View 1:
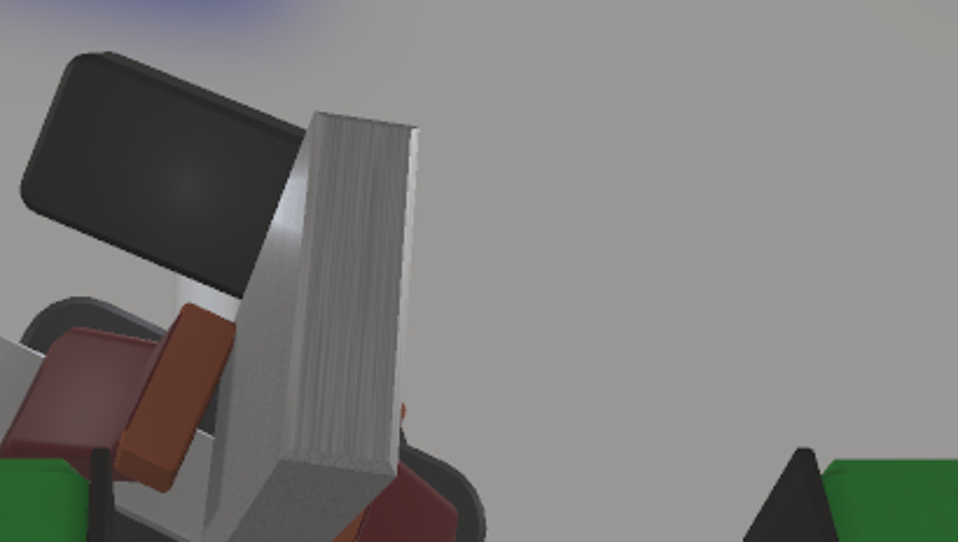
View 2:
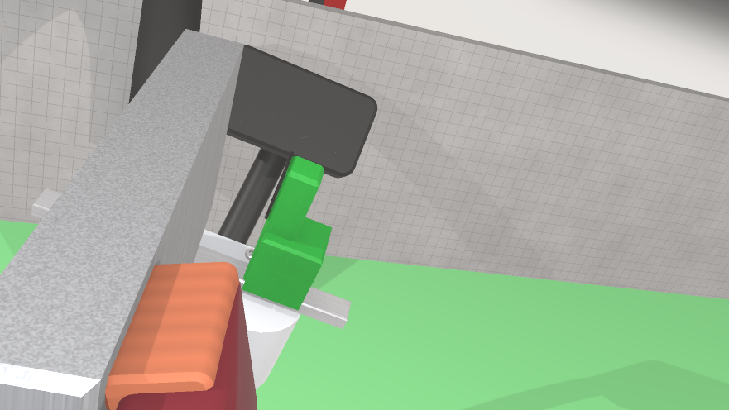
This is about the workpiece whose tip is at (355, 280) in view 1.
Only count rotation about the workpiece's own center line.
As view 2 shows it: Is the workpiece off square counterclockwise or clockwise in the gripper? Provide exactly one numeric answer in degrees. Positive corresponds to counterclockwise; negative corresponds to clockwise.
-17
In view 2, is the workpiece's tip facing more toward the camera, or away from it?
Away
